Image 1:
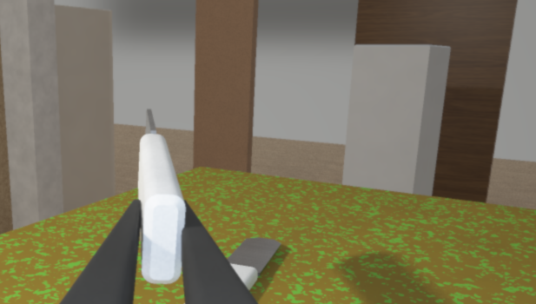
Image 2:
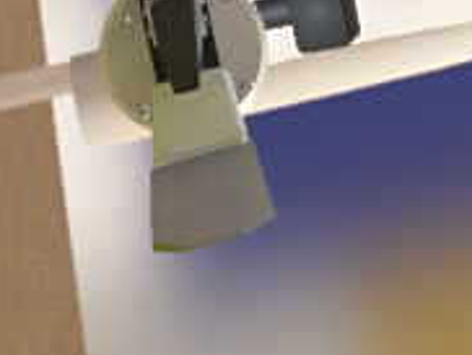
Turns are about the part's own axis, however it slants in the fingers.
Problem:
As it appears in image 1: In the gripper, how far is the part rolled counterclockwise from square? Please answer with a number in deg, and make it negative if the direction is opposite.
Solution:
-3
